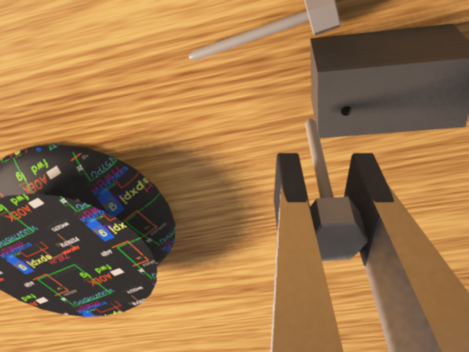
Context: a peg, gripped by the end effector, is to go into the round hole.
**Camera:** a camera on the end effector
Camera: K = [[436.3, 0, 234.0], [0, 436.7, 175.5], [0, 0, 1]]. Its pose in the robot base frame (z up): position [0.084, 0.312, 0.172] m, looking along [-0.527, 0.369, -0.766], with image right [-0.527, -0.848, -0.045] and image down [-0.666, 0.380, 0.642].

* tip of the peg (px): [309, 120]
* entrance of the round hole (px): [346, 111]
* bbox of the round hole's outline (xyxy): [340, 105, 352, 115]
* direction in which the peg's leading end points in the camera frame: [0.02, -0.64, 0.77]
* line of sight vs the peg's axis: 33 degrees
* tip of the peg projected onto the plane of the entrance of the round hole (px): [308, 111]
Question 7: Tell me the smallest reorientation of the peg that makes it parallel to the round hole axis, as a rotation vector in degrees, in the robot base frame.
[-2, 1, 0]
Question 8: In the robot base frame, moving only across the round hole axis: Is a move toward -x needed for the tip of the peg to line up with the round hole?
yes
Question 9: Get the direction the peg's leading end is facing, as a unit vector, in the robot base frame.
[0.01, 0.03, -1.00]
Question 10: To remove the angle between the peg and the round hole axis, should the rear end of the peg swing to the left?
yes
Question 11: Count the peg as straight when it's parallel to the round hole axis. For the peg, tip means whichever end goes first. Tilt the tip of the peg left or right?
Right
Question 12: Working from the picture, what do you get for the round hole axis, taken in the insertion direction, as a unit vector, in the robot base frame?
[0.00, 0.00, -1.00]
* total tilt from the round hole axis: 2 degrees
